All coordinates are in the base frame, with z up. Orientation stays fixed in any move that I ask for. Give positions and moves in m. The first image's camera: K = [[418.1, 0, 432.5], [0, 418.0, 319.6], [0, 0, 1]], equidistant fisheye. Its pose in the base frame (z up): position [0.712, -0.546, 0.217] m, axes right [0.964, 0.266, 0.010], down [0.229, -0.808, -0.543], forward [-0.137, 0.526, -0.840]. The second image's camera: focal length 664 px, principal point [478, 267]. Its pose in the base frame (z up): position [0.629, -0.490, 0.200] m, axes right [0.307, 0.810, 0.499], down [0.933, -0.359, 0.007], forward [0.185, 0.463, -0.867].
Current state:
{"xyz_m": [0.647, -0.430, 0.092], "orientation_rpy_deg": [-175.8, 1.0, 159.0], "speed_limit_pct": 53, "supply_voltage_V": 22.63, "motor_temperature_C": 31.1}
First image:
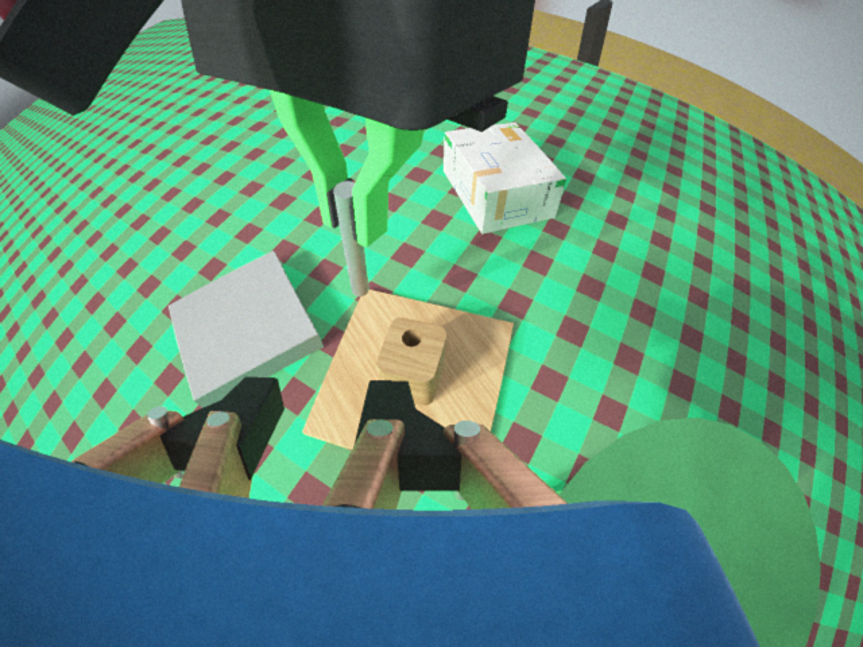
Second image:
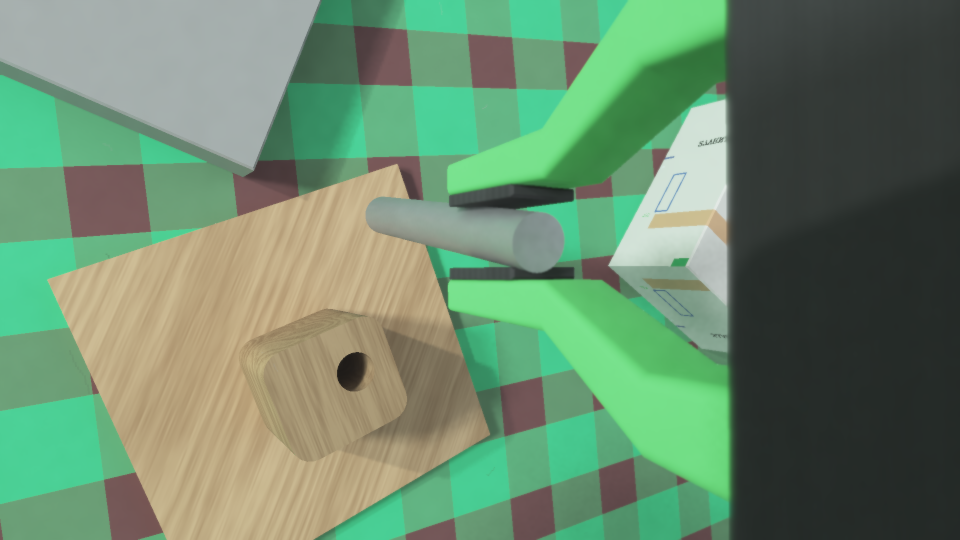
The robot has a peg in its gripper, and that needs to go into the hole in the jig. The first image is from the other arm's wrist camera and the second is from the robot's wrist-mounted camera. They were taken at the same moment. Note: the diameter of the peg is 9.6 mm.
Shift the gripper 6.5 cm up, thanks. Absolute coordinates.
[0.647, -0.430, 0.157]
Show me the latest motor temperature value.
31.1 C
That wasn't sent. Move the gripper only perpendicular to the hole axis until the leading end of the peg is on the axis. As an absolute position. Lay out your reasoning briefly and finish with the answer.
Now at [0.647, -0.430, 0.092]
Move by [0.035, -0.021, 0.000]
x: 0.647 + 0.035 = 0.682
y: -0.430 - 0.021 = -0.451
z: 0.092 + 0.000 = 0.092
Answer: [0.682, -0.451, 0.092]
